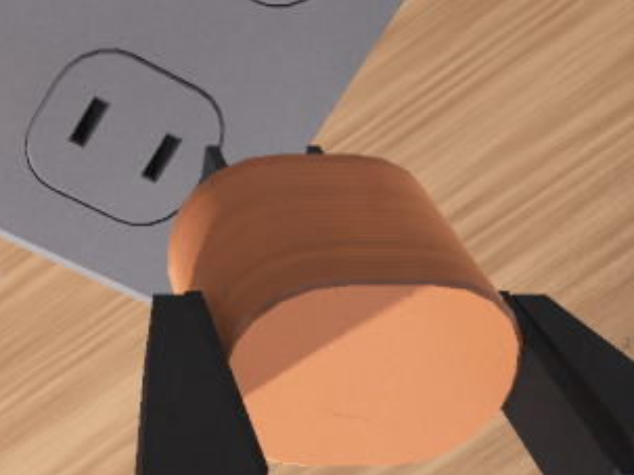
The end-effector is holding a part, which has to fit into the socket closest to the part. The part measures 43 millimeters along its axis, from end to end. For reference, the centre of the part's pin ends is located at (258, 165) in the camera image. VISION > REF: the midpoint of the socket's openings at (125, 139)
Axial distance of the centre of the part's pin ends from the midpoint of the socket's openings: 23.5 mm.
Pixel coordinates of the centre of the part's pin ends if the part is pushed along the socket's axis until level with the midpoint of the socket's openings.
(190, 108)
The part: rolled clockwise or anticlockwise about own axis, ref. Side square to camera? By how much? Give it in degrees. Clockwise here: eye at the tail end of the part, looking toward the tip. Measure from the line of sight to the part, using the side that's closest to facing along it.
clockwise, 31°
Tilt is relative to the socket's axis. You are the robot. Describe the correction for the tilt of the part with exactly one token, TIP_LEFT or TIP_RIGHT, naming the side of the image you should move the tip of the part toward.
TIP_LEFT
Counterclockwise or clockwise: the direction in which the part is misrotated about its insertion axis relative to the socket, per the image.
counterclockwise
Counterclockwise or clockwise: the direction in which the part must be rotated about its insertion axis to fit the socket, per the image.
clockwise
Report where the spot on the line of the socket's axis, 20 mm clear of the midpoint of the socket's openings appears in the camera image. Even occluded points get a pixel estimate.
(174, 191)
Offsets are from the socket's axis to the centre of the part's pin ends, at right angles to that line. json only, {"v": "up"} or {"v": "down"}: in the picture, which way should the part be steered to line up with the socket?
{"v": "down"}
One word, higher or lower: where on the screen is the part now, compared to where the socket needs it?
higher
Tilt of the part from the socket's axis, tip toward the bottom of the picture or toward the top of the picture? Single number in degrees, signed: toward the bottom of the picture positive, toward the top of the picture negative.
-9
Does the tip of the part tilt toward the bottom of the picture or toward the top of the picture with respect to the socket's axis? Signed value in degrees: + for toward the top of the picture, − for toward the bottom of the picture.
9
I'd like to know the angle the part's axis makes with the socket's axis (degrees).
12°
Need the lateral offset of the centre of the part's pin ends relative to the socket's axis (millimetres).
10.3 mm
